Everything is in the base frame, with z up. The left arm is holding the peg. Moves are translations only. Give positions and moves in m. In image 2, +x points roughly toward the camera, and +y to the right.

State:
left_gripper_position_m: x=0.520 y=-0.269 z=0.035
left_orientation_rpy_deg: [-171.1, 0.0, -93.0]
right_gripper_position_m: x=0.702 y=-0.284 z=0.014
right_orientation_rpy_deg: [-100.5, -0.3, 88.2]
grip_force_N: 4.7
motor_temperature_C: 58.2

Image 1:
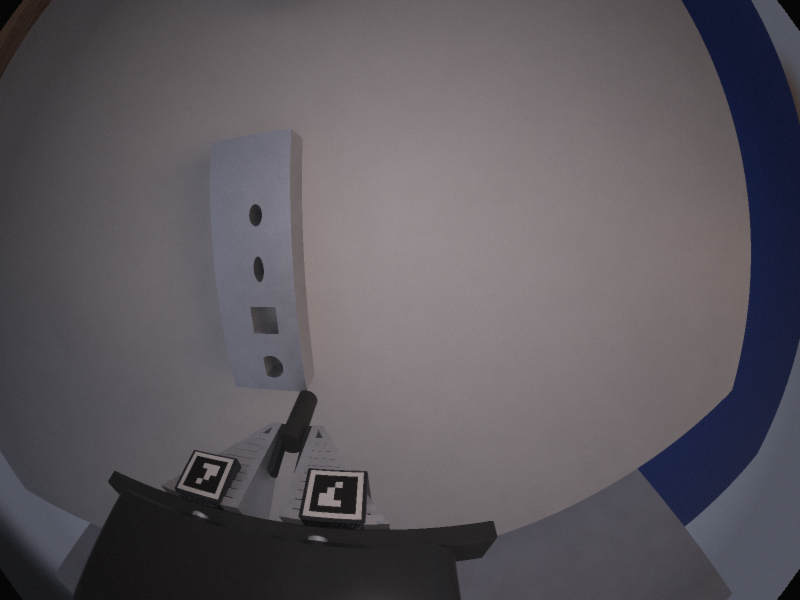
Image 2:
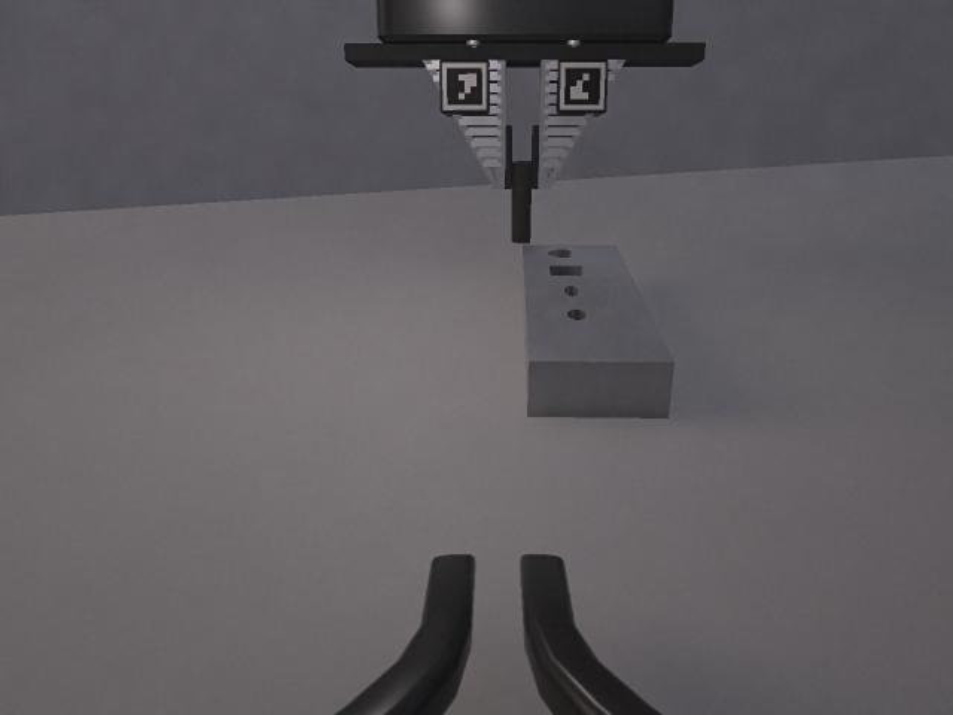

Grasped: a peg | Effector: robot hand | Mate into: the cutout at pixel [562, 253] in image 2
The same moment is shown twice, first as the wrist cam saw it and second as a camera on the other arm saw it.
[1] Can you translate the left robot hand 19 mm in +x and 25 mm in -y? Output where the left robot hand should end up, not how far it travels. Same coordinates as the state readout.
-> x=0.539 y=-0.294 z=0.035
